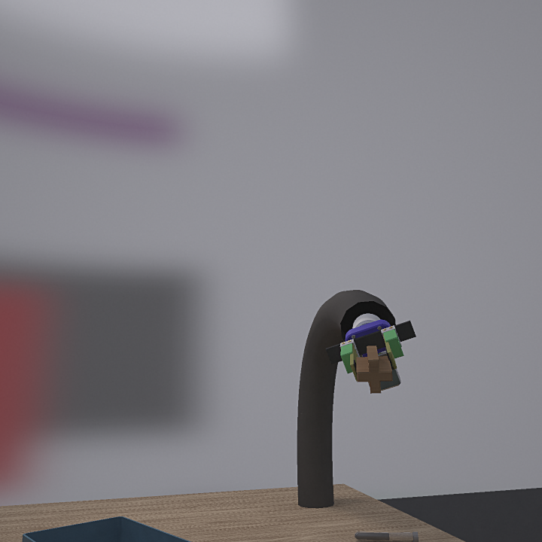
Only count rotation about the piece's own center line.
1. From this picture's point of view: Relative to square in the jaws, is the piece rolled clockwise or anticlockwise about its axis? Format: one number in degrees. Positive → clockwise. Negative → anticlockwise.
+16
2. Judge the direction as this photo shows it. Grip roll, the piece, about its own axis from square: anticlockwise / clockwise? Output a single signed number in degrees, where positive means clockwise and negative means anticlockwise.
+16
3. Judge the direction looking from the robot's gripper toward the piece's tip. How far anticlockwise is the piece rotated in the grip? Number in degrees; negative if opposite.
+16
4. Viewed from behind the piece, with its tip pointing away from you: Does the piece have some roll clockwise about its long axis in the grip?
no
